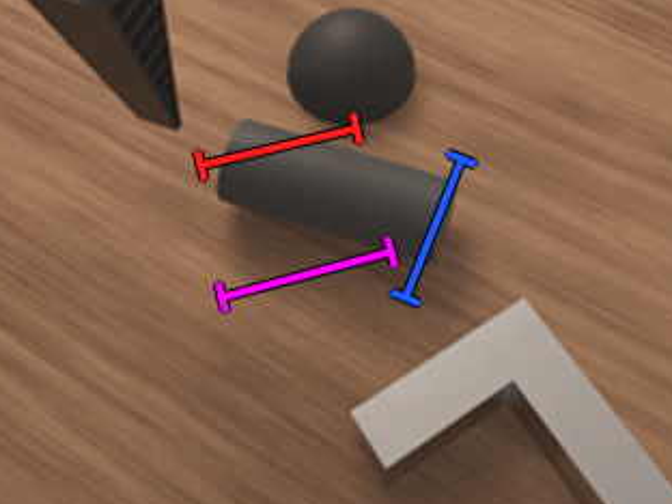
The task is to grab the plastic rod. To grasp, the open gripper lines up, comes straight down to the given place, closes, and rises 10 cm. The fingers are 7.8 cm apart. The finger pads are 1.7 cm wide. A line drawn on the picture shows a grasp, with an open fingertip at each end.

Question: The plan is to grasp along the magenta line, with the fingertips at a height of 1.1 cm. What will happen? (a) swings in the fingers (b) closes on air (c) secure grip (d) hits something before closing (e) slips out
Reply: d
